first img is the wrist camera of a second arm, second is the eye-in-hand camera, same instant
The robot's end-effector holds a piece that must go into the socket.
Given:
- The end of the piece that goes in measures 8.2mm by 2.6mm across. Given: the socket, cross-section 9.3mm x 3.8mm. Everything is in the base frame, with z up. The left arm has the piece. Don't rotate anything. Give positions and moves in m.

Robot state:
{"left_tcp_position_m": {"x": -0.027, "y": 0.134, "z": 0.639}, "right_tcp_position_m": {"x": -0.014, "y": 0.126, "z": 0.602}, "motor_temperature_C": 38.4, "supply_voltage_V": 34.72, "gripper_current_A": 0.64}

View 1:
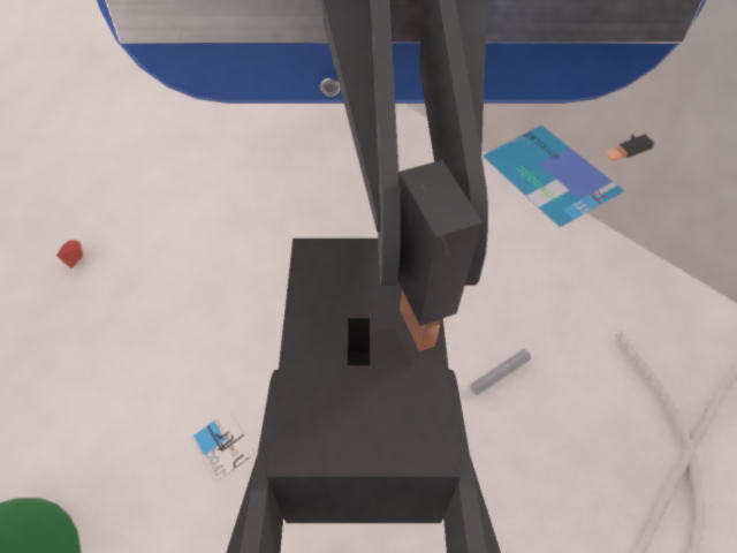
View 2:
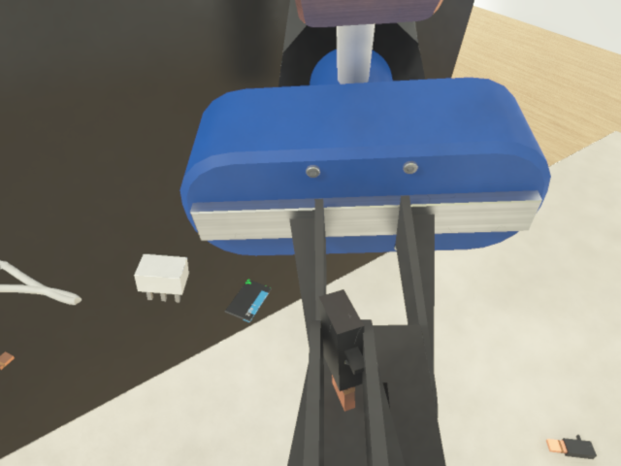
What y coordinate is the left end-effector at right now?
0.134
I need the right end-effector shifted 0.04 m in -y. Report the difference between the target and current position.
{"x": 0.000, "y": -0.040, "z": 0.000}
